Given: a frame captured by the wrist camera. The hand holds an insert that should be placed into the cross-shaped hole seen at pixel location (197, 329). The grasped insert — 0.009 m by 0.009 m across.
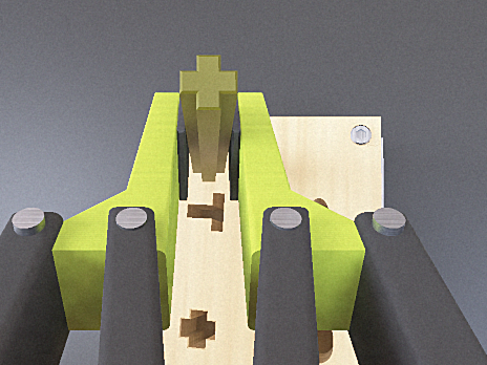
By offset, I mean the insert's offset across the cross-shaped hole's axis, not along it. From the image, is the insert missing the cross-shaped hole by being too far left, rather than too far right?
No
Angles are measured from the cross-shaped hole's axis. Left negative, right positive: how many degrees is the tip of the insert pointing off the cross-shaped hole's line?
-14°
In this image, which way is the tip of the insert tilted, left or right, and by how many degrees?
Left, 14 degrees
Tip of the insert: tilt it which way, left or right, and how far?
14° to the right
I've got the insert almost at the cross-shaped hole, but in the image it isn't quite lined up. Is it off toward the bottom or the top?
top
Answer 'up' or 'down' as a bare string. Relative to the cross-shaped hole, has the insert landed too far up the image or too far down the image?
up
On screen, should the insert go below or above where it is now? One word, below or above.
below
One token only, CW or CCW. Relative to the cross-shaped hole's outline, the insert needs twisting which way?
CW
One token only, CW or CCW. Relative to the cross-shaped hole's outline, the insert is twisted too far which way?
CCW
